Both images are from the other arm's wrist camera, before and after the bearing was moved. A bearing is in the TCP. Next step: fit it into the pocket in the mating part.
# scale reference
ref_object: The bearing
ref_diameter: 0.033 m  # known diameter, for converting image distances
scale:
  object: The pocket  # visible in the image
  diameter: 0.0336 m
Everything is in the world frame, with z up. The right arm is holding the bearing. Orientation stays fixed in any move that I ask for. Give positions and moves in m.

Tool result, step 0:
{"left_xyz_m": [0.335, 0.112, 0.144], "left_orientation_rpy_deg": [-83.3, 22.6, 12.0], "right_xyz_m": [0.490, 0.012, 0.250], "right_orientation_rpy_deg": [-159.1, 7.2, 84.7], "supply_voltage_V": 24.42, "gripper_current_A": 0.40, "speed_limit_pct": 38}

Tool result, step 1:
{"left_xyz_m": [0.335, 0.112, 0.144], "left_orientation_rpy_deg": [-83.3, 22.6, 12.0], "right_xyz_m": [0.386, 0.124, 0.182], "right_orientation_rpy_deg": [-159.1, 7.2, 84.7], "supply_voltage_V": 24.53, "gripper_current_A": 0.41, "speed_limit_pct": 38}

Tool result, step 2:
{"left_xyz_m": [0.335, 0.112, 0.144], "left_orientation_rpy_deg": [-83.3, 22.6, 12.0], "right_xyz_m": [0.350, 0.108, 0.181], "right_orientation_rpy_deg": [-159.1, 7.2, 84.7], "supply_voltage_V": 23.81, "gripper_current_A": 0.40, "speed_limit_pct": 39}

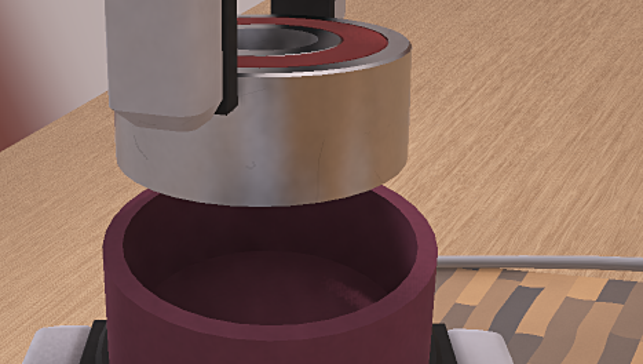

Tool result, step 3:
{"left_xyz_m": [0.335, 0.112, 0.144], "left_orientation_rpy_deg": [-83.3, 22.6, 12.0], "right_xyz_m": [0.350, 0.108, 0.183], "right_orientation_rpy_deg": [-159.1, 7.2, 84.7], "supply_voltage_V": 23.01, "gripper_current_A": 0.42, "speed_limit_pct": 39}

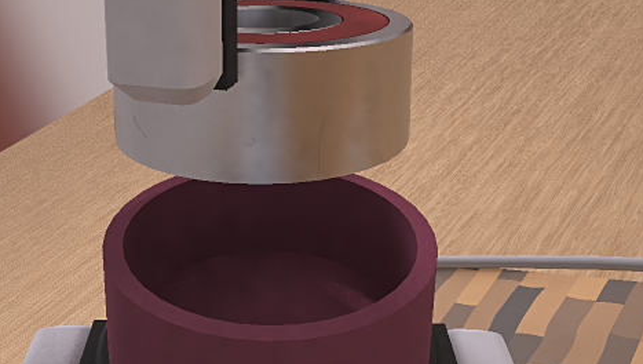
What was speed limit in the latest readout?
39%
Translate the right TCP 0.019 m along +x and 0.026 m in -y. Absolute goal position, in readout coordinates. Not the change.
[0.369, 0.082, 0.183]
